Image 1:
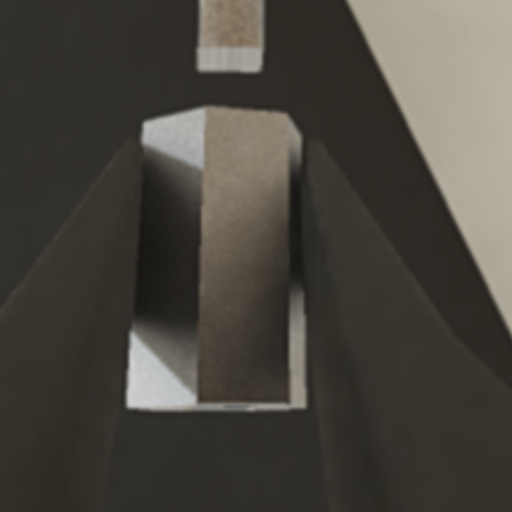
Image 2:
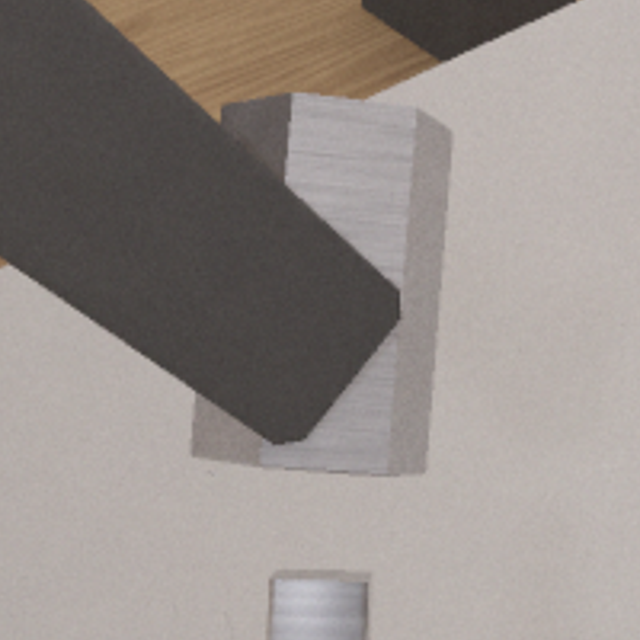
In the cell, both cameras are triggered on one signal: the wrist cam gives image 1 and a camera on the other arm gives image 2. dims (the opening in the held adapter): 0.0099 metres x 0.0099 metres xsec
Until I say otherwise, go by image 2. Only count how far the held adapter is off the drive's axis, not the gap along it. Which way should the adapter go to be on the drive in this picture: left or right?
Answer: right
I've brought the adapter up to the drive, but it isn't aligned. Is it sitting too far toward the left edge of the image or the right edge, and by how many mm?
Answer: The left edge, 1.5 mm
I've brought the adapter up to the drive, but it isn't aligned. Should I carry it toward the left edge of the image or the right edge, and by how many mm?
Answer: The right edge, 1.5 mm
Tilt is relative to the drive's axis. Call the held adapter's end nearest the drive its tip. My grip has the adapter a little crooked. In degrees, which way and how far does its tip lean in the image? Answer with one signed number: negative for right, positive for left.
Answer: 3°
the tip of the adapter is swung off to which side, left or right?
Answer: left
